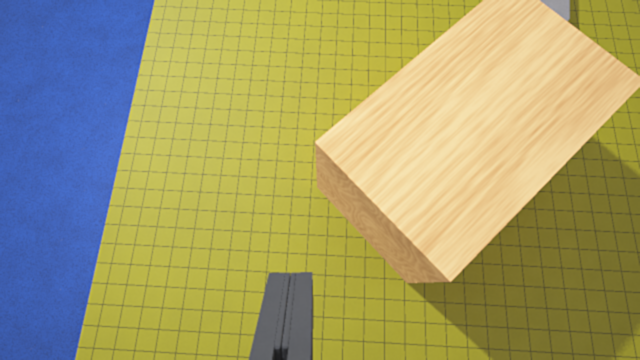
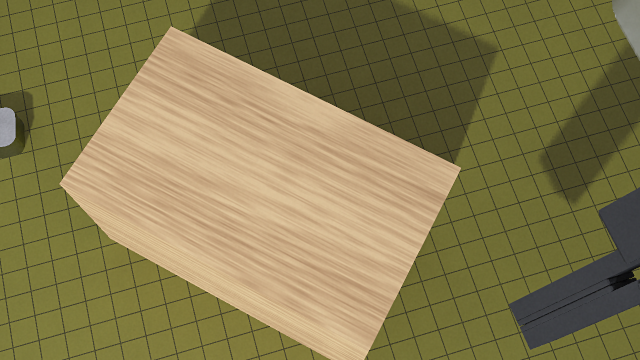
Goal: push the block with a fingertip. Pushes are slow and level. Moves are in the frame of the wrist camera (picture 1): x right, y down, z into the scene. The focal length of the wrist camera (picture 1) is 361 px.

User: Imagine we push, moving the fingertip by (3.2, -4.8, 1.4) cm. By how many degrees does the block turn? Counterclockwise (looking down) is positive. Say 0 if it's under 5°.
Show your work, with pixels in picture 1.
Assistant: The push goes from (291, 289) to (379, 148).
In picture 1, it goes mostly up.
The center of mass is at (454, 142). Projected to the push's height, it's at (476, 118).
The push's line passes left of the center of mass.
Pushing up, left of the center of mass, turns it clockwise.
Answer: -11
